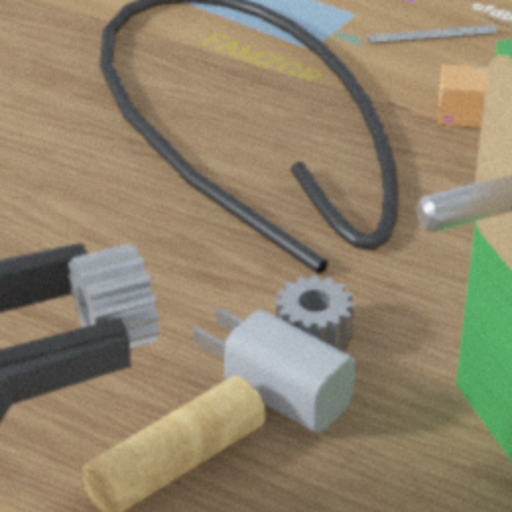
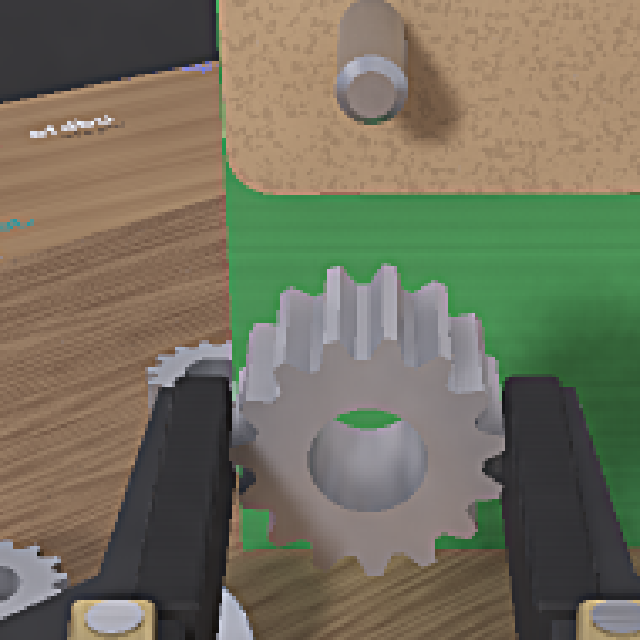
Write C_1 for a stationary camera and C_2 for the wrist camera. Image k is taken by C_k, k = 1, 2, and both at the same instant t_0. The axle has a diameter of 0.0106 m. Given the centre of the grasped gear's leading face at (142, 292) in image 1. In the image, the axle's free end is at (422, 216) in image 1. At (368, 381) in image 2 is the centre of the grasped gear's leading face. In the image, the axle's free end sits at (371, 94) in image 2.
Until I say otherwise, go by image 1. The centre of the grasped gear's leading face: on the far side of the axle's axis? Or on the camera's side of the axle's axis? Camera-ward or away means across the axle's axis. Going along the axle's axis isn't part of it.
far side
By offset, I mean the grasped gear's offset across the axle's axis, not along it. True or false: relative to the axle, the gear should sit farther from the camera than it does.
False
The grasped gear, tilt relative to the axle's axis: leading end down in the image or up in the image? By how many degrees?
0°
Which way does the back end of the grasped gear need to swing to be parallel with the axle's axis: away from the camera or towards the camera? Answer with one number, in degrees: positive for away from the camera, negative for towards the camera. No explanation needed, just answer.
0
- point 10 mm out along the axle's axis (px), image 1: (390, 224)
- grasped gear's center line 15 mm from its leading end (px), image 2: (368, 452)
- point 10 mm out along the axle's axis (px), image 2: (371, 118)
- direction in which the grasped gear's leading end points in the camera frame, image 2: [0.00, -0.49, 0.87]
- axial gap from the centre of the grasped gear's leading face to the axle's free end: 84.5 mm
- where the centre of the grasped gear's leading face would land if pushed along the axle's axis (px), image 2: (369, 106)
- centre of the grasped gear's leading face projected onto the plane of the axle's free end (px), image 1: (421, 220)
